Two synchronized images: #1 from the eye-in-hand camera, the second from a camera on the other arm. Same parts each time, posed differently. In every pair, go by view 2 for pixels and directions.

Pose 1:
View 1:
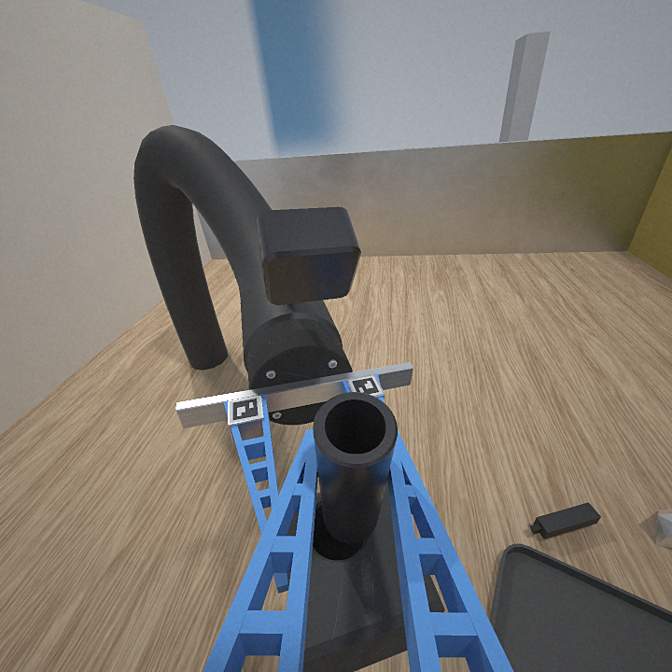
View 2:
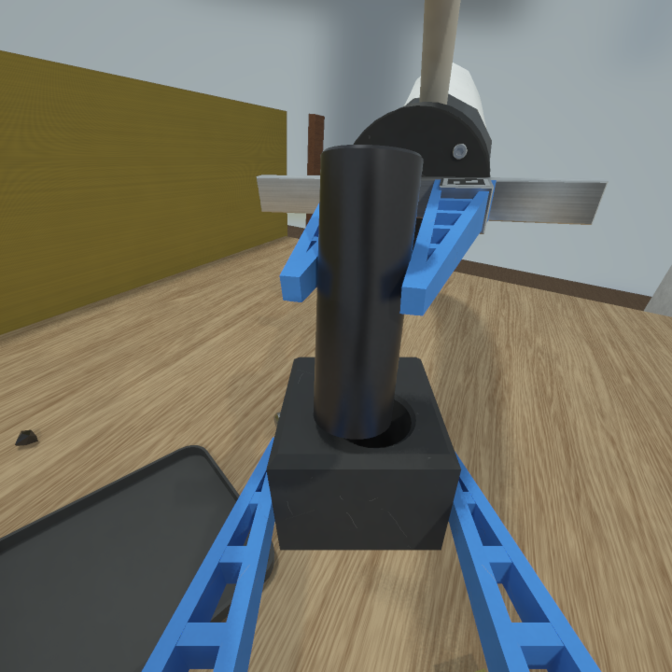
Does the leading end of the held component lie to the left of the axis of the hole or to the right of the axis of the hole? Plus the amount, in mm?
left, 5.1 mm
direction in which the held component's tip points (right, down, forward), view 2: [-0.06, 0.94, 0.34]

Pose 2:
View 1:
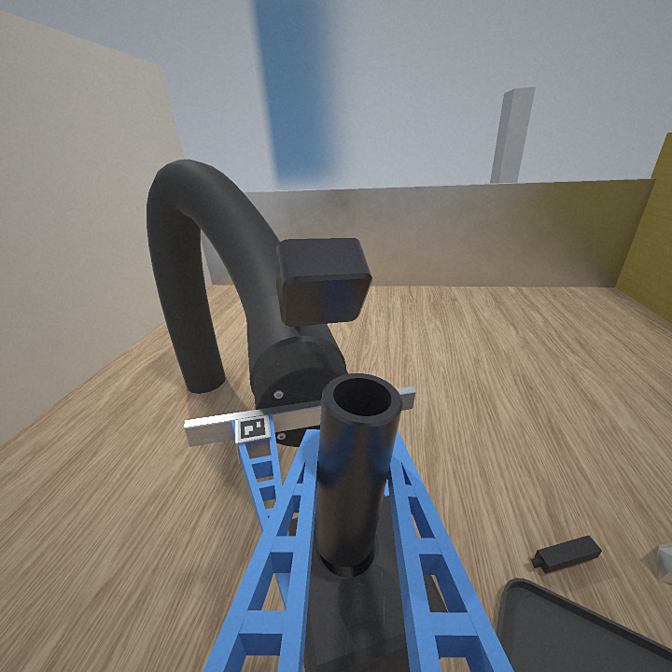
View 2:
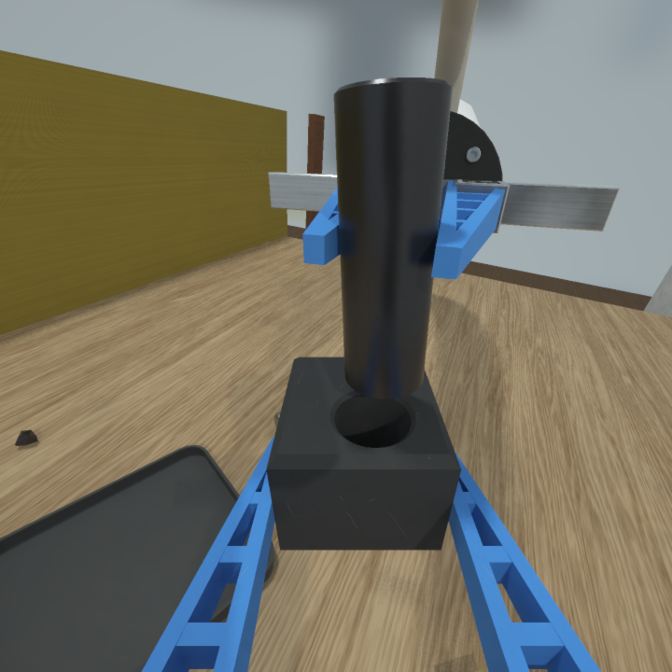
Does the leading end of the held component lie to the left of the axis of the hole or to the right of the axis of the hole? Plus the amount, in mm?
right, 2.1 mm
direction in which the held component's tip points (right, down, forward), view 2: [0.03, 0.88, 0.48]

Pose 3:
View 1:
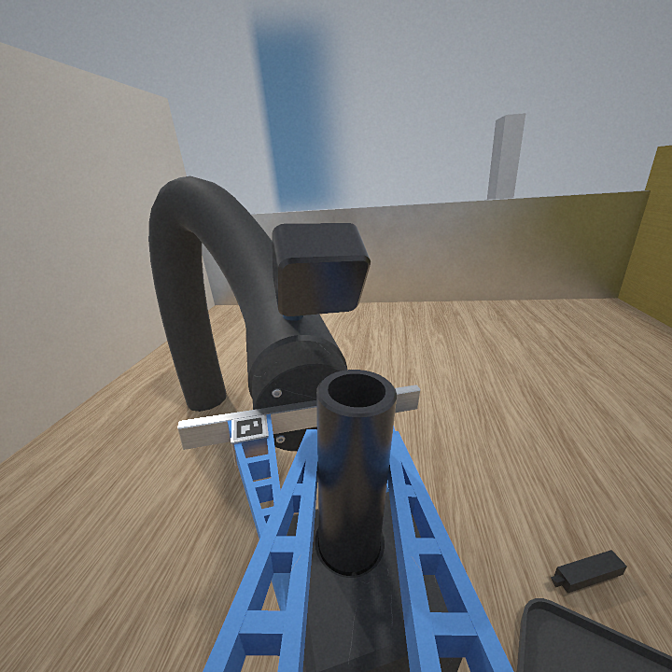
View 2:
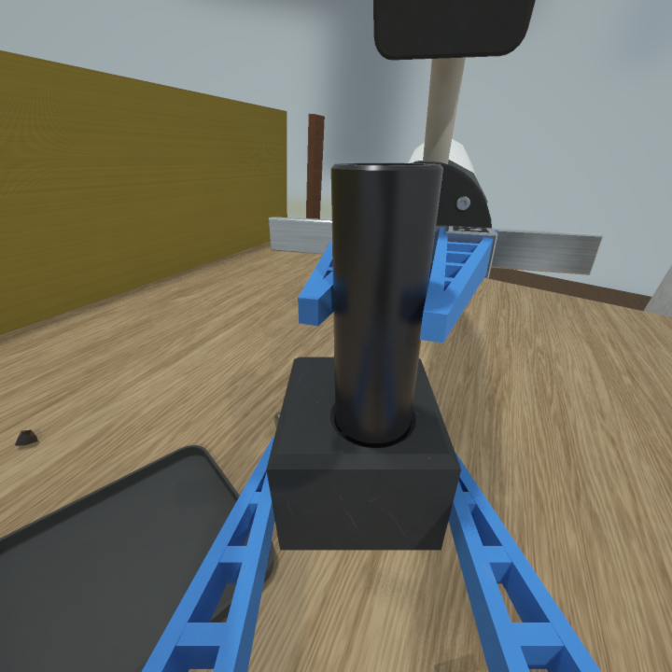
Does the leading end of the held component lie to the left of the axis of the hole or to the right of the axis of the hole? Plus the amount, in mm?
0.0 mm
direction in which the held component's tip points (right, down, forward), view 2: [0.00, 0.87, 0.48]
